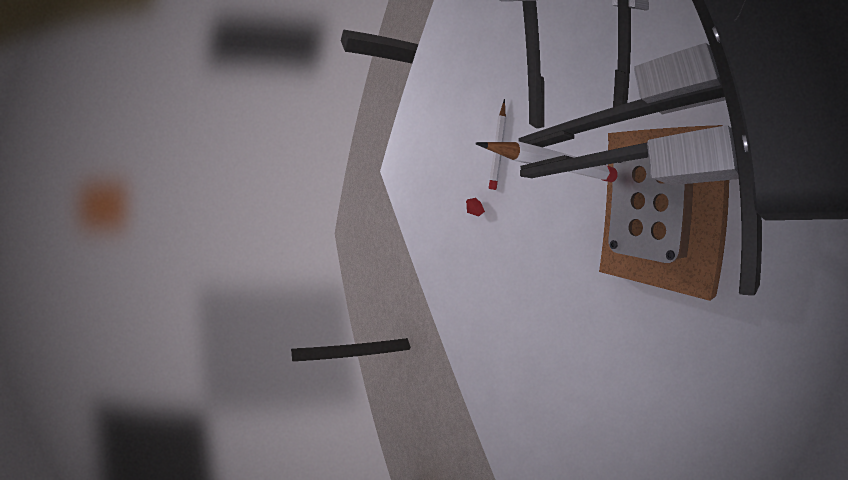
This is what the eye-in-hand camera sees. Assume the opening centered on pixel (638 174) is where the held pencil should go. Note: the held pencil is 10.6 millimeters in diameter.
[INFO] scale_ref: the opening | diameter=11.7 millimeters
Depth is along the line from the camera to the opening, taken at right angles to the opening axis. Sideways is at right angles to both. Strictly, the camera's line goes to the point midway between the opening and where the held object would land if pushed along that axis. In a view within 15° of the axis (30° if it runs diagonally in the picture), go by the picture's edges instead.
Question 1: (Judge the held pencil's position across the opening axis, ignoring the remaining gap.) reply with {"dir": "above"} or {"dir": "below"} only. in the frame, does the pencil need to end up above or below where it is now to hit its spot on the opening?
{"dir": "above"}

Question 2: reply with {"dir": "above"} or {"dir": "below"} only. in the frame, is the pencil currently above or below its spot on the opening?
{"dir": "below"}

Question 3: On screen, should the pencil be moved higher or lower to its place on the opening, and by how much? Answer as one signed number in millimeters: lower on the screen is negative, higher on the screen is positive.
+5.9 mm

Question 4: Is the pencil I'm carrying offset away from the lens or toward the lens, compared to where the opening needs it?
It's offset away from the lens.
